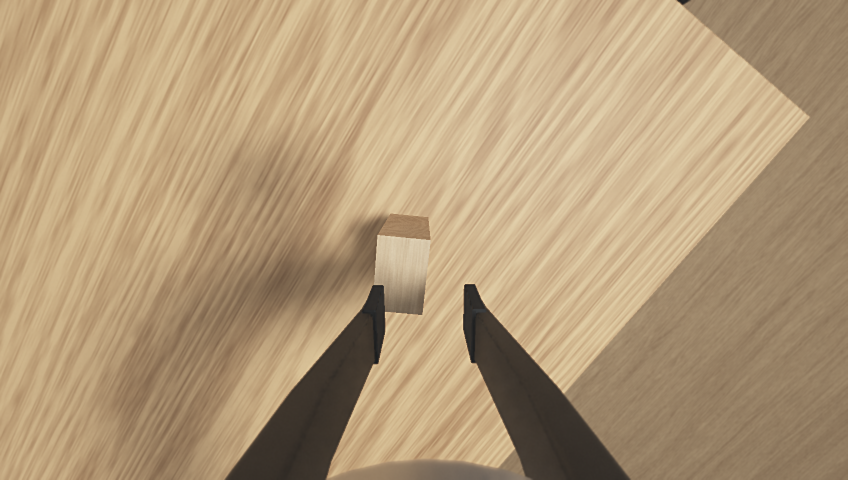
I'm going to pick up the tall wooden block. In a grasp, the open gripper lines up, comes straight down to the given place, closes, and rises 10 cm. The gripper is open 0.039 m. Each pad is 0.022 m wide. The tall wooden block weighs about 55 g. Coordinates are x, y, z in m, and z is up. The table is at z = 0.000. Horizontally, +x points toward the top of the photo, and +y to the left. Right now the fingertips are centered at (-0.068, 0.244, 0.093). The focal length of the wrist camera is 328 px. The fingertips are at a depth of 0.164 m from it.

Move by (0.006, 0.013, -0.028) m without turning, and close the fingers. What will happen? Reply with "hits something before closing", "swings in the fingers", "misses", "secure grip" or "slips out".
secure grip
